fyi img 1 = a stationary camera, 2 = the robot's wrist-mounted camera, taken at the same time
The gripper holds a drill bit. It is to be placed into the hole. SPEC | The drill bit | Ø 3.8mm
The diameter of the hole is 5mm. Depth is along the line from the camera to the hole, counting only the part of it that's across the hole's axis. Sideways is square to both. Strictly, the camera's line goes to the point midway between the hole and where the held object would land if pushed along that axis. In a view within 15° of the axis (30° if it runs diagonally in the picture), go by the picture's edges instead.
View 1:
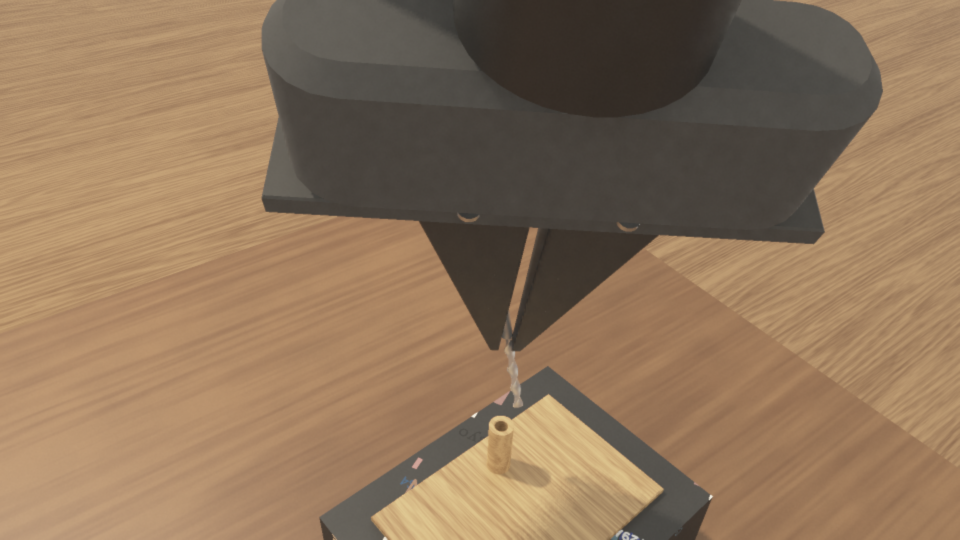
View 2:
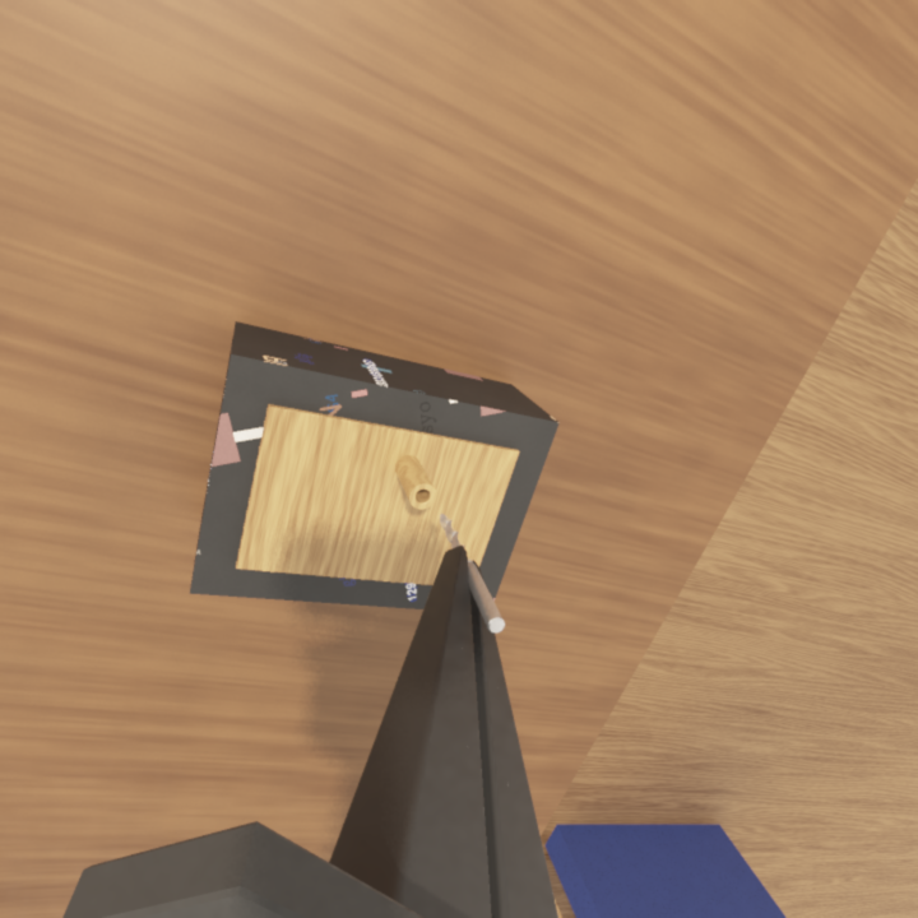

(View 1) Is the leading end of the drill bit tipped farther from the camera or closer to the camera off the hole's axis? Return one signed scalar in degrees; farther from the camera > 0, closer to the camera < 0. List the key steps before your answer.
If it were straight, the drill bit would be seen about 41° from end-on
It's seen about 40° from end-on
Its rear end leans 41 - 40 = 1° closer to the camera, so its leading end points farther from the camera
Answer: 1
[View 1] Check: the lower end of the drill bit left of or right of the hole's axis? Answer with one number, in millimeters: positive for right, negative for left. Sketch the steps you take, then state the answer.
Leading end at (518, 405), hole at (501, 425)
Gap along the axis ≈ 8.9 mm
Pushed straight in, it lands at (516, 421)
Its miss has a component of 14.5 px right
Scale that way ≈ 2.74 px/mm
Offset = 14.5 / 2.74 = 5.3 mm
Answer: 5.3
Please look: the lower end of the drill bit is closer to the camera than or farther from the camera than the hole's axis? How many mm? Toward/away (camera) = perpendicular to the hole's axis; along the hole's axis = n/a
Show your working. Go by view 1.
View 1: leading end at (518, 405), hole at (501, 425)
View 2: leading end at (444, 517), hole at (423, 496)
Let g be the gap along the axis, d the offset away from view 1's camera, and s the offset to the right in view 1
s ≈ 5.3 mm
In view 1 it looks 7.5 mm out along the axis: 0.63 g + 0.78 d - 0.01 s = 7.5
In view 2 it looks 2.8 mm across the axis (right is positive): 1.0 d + 0.05 s = 2.8
Solving: g = 8.9 mm, d = 2.5 mm
Answer: Farther, 2.5 mm
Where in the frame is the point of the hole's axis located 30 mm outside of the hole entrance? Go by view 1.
(506, 368)
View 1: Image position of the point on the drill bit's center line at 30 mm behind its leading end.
(508, 346)
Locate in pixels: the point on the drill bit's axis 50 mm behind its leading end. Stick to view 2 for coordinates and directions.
(481, 595)
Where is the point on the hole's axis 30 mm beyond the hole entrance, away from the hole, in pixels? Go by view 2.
(448, 545)
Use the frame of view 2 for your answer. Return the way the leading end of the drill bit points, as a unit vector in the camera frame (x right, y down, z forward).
[-0.20, -0.28, 0.94]
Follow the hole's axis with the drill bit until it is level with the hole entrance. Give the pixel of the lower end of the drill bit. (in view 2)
(437, 504)
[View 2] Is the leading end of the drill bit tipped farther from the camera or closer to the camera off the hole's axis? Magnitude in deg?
Farther, 9°
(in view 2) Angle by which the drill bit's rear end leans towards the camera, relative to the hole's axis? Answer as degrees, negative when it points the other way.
9
